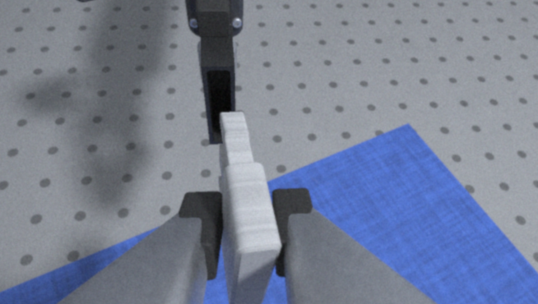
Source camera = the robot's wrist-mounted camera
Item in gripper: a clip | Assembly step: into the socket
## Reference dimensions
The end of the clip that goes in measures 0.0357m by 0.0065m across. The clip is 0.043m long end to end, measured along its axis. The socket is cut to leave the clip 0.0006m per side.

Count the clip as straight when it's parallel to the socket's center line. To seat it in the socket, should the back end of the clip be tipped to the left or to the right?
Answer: left
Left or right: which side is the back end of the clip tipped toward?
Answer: Right
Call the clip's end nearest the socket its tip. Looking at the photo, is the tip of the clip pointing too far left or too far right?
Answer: It's pointing too far left.
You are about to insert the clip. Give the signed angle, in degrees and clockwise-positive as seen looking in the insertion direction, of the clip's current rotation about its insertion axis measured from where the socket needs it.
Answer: +4°
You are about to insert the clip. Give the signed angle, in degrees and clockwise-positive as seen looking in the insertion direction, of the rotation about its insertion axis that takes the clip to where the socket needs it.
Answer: -4°
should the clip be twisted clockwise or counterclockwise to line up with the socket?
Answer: counterclockwise
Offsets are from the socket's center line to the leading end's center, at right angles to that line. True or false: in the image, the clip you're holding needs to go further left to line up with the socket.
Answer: True
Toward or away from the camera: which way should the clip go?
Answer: Away from the camera
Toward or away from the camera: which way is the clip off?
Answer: Toward the camera
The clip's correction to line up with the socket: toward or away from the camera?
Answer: Away
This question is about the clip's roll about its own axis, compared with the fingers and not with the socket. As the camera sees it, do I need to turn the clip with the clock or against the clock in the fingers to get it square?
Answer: against
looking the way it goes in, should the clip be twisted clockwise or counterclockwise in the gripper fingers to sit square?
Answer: counterclockwise
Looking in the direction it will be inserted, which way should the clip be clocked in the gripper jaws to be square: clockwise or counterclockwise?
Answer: Counterclockwise
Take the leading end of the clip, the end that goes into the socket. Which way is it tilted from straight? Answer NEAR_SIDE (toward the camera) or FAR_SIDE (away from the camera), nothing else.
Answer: FAR_SIDE
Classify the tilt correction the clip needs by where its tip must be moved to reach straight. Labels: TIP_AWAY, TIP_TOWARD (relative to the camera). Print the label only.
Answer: TIP_TOWARD
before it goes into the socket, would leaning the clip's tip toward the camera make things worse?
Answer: no
